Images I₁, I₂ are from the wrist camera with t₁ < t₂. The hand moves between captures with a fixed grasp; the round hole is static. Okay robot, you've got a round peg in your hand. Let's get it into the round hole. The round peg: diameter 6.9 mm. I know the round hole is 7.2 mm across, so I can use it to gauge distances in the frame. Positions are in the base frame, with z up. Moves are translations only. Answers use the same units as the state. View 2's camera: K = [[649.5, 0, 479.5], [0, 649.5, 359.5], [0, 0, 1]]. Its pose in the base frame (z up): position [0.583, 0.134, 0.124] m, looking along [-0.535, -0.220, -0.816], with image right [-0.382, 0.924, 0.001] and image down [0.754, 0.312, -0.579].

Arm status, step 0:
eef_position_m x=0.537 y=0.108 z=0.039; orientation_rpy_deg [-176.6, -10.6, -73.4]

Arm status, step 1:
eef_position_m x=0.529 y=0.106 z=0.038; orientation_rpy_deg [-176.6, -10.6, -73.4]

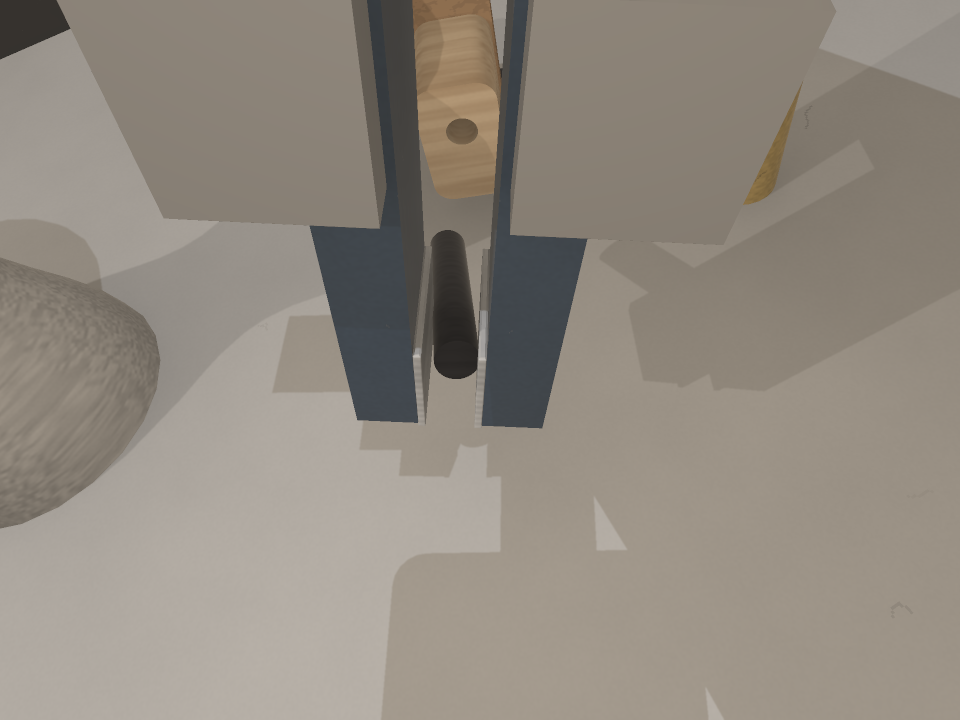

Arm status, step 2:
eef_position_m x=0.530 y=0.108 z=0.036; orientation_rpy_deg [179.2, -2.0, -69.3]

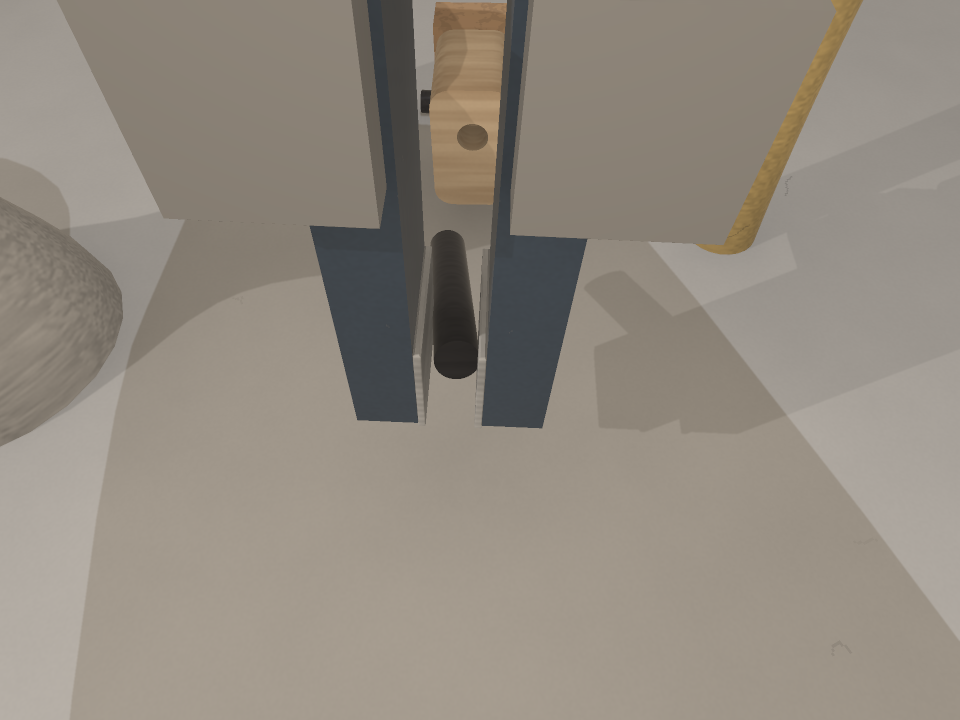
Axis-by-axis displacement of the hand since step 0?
x=-0.007 y=0.000 z=-0.003

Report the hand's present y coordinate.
0.108
